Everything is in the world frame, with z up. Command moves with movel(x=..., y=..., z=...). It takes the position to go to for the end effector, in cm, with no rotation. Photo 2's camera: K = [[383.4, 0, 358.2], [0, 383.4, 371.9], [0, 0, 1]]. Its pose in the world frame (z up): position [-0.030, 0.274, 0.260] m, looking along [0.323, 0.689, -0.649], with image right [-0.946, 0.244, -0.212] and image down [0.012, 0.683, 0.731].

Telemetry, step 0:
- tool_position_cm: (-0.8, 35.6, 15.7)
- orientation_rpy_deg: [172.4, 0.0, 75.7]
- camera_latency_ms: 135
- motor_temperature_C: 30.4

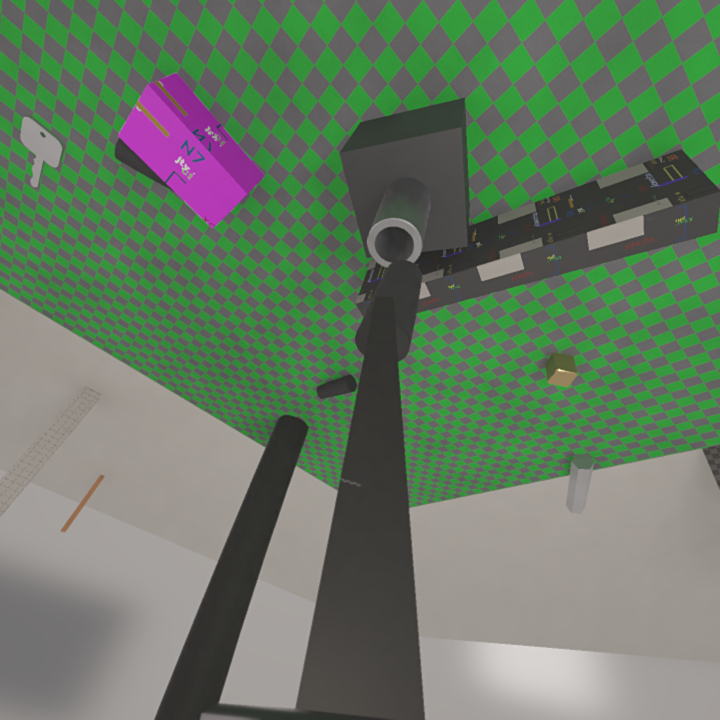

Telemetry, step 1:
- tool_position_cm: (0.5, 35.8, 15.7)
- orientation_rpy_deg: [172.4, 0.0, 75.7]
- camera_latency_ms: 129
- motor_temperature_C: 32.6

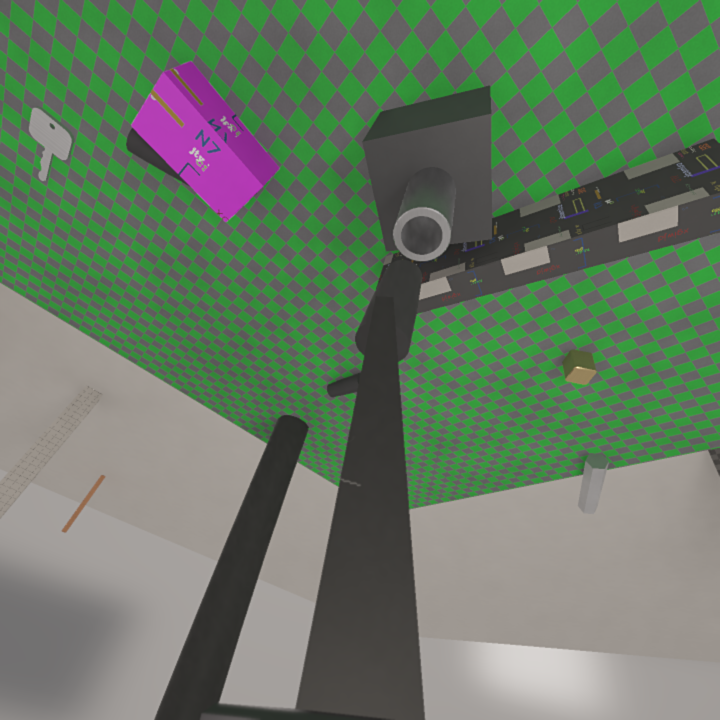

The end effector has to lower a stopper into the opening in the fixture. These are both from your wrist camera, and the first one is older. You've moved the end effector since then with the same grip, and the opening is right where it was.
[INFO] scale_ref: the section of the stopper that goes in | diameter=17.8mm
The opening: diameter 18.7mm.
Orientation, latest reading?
[172.4, 0.0, 75.7]
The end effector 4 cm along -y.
movel(x=0.5, y=31.8, z=15.7)
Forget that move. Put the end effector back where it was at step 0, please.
movel(x=-0.8, y=35.6, z=15.7)
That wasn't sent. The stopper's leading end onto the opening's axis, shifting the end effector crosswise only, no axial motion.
movel(x=0.0, y=35.6, z=15.7)
